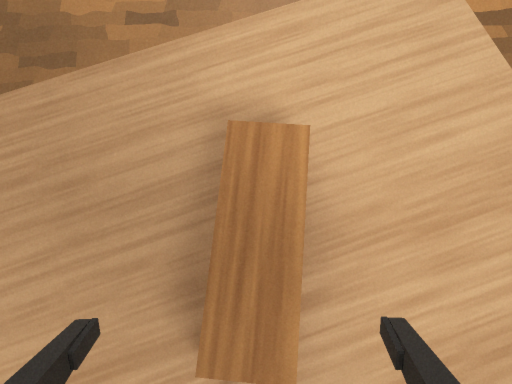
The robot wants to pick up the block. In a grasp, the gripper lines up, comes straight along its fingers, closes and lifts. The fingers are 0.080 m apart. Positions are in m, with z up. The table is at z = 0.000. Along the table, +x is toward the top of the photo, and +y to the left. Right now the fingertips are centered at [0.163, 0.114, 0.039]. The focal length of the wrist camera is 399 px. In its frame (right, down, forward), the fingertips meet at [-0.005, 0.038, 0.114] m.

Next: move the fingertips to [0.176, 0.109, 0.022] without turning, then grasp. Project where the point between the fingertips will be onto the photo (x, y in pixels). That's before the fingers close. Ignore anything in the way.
[257, 282]

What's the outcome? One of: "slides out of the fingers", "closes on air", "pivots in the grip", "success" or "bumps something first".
success

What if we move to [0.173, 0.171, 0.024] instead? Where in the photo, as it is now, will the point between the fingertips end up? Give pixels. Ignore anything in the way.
[72, 291]

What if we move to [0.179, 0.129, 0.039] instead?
[188, 266]

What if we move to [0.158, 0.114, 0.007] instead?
[245, 340]

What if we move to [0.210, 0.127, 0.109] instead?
[121, 9]

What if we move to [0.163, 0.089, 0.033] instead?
[322, 325]

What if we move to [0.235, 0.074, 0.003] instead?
[340, 145]

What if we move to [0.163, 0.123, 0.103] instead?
[129, 321]
